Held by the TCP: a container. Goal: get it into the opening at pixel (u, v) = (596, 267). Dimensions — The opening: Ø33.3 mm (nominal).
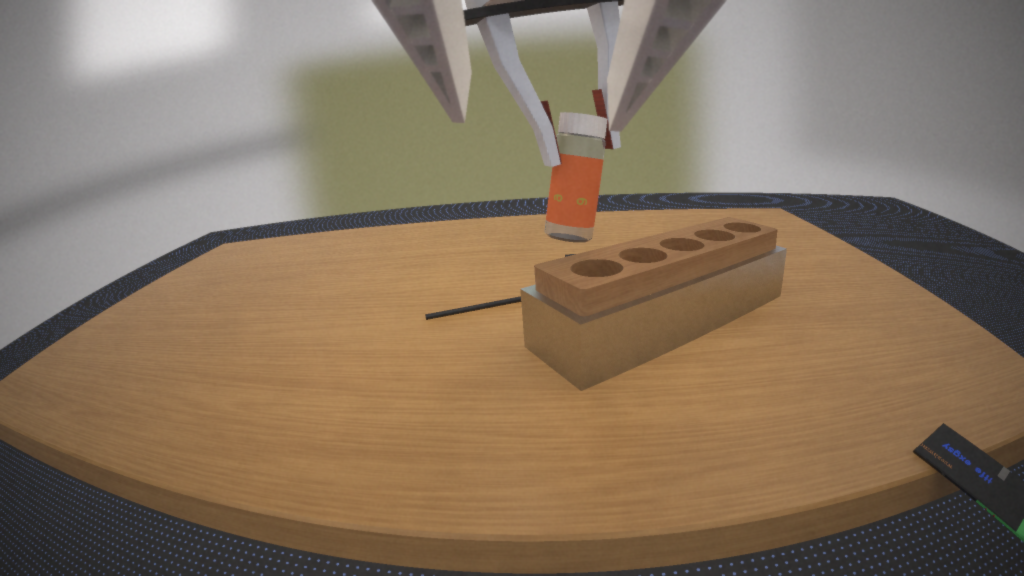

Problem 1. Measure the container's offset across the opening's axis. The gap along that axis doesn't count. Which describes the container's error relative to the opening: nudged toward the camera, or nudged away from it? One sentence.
It's nudged away from the camera.
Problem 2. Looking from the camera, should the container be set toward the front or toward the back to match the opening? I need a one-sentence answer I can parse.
It should be set toward the front.
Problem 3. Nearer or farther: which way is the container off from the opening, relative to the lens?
Farther
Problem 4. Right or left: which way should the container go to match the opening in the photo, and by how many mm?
Right, 18 mm
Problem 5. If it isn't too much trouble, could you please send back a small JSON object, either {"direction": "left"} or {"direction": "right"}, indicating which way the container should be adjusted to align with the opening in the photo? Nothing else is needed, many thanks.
{"direction": "right"}
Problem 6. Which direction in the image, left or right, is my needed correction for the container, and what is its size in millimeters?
Right, 18 mm
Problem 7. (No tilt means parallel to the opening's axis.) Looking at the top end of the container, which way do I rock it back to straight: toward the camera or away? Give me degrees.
Toward the camera, 5°
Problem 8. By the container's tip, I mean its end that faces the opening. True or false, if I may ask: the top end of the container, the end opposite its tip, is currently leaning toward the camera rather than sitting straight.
False
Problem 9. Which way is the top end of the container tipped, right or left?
It's tipped right.
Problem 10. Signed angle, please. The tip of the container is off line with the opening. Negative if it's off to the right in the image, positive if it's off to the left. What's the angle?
10°
